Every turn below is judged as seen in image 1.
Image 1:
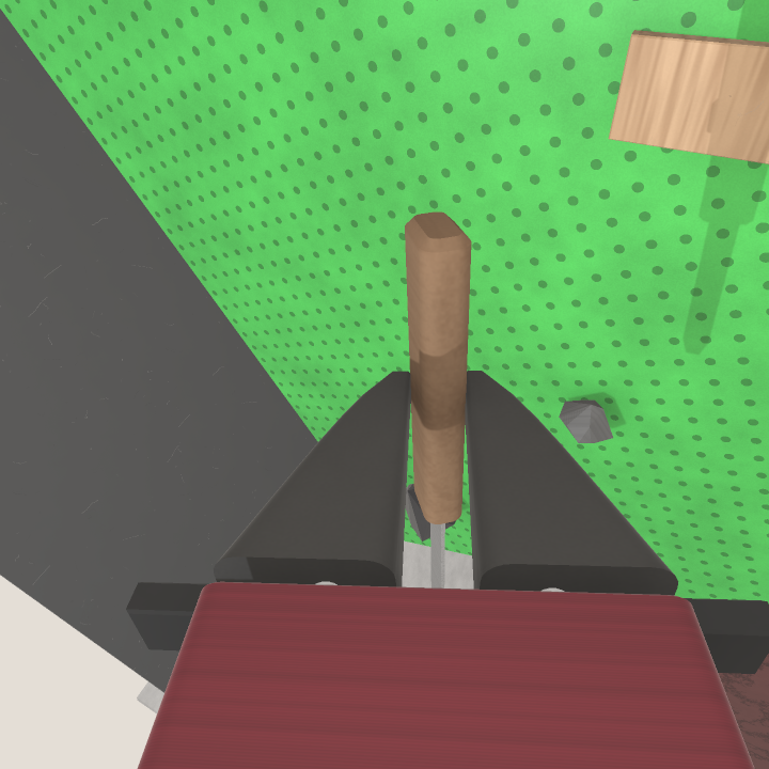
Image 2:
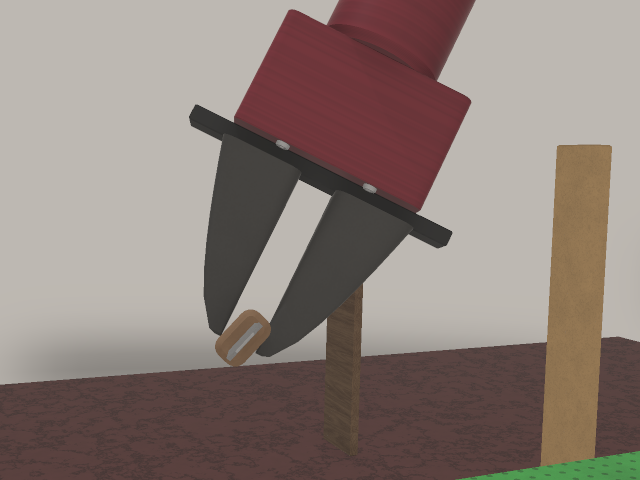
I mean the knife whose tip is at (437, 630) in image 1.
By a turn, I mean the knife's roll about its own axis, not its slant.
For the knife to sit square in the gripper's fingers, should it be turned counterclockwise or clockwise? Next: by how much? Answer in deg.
clockwise, 17°

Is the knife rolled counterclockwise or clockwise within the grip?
counterclockwise

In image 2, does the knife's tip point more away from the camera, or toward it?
toward
